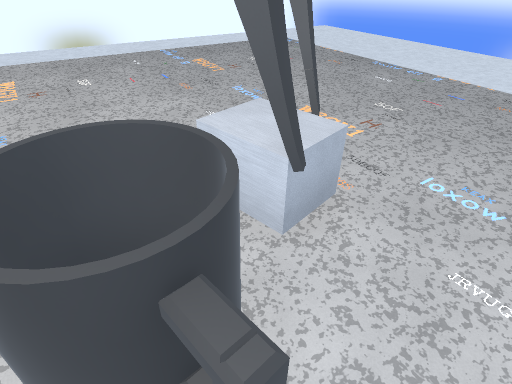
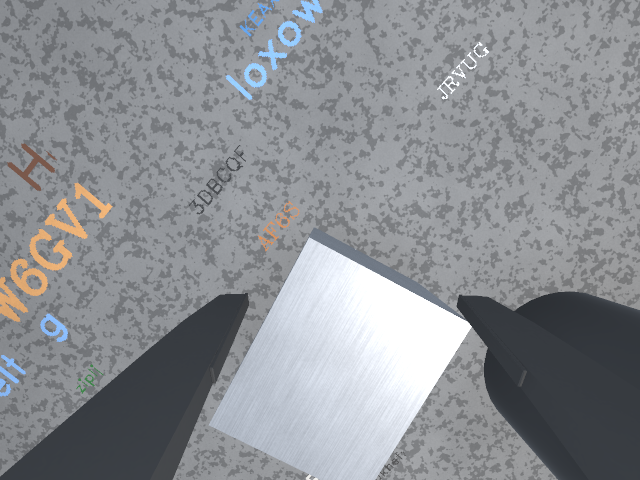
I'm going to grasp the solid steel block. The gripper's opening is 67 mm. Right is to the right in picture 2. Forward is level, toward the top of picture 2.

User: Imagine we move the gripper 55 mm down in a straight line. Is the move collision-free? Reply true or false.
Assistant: false
